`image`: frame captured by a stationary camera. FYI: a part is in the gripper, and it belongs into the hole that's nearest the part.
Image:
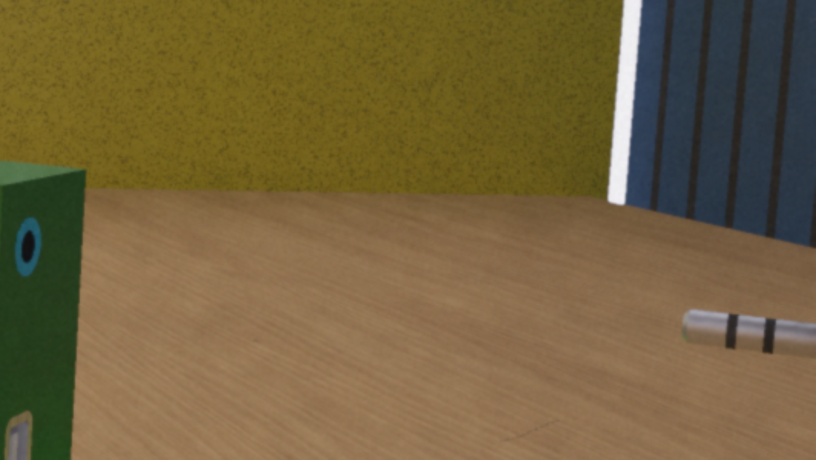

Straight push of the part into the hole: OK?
Yes. It's lined up and straight, so slide it straight in.

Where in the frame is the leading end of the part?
(683, 325)

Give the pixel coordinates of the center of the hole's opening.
(27, 246)

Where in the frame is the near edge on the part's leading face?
(682, 325)

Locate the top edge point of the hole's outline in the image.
(29, 230)

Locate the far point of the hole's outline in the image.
(34, 247)

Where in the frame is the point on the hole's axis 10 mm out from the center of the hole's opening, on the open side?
(105, 256)

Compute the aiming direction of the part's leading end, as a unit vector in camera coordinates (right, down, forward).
[-0.91, -0.09, 0.41]

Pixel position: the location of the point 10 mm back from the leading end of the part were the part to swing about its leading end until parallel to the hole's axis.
(789, 338)

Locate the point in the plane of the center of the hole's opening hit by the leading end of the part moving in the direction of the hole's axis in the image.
(28, 247)
